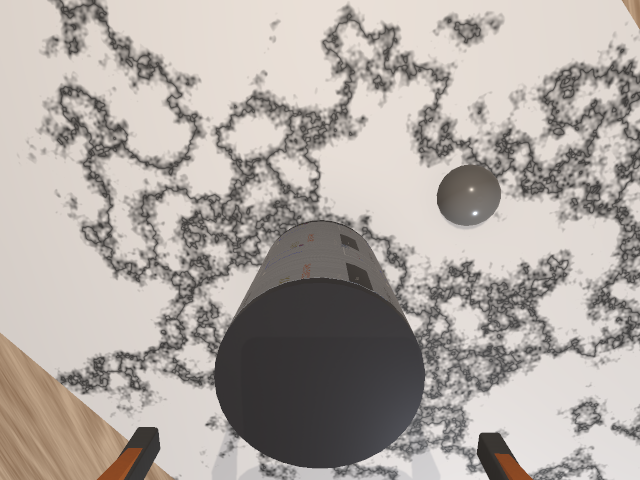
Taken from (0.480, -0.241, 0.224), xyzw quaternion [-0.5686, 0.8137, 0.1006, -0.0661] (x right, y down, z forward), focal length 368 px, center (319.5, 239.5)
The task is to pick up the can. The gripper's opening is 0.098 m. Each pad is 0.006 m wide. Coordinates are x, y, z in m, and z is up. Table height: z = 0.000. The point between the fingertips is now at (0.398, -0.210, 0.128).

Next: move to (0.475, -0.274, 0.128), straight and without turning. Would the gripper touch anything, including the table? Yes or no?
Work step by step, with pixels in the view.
Path of the gripper's tip: (318, 440) to (456, 120)
Height above the table: 0.128 m to 0.128 m
Nothing is in the way.
Answer: No
